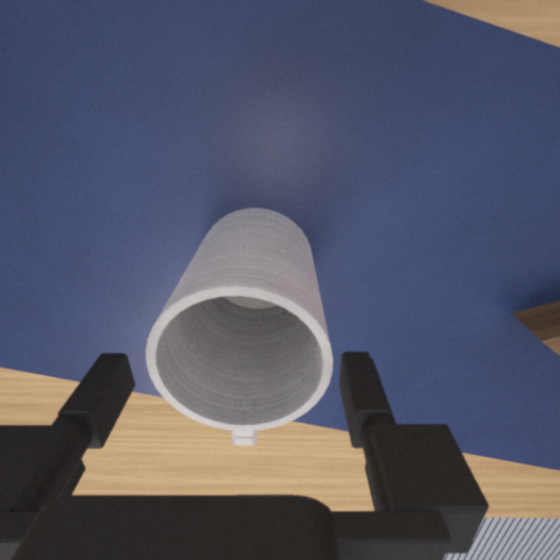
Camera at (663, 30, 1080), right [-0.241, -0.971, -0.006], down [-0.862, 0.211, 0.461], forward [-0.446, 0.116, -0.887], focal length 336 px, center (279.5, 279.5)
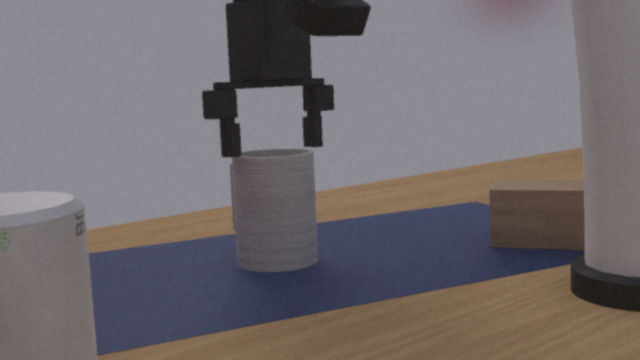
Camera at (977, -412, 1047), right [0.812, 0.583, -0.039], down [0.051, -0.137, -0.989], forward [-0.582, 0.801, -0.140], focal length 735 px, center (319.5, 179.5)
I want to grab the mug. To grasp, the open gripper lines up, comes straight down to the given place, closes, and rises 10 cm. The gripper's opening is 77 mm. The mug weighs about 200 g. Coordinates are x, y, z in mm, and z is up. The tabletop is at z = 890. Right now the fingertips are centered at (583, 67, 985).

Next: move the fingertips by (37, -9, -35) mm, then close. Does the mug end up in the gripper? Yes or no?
No

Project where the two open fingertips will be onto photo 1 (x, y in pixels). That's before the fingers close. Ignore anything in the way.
(146, 238) and (333, 237)
